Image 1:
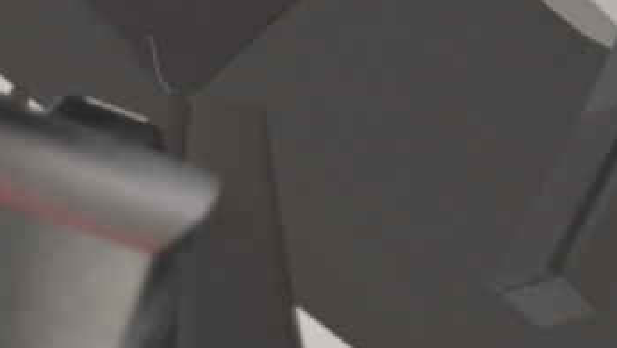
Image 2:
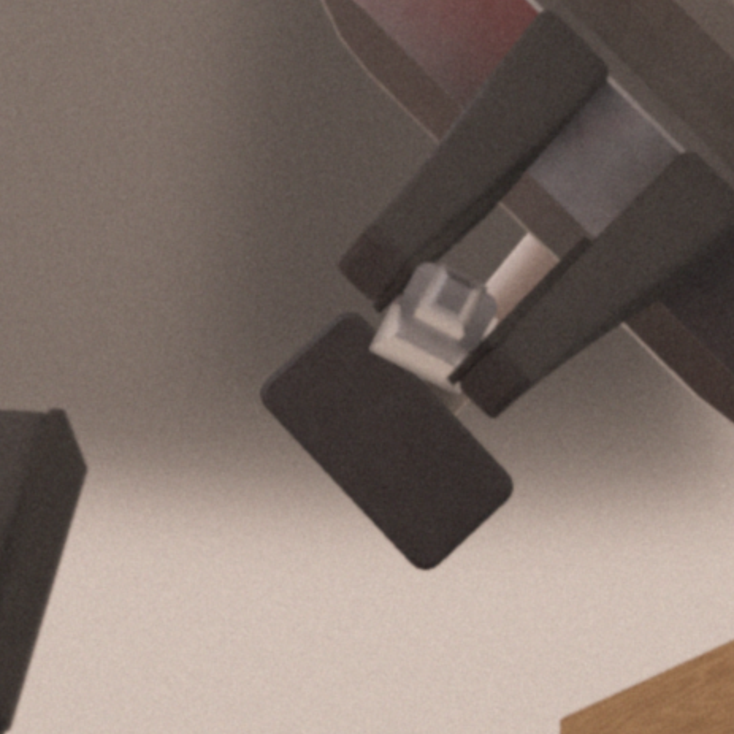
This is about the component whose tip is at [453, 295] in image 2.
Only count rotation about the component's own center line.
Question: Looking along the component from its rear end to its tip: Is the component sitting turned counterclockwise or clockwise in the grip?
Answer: Clockwise

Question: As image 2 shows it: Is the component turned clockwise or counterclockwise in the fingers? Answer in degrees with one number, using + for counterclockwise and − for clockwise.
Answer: 17

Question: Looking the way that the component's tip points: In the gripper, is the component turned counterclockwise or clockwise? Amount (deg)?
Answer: Clockwise, 17°

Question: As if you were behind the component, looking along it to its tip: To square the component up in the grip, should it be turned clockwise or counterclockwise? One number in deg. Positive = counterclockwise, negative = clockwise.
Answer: 17
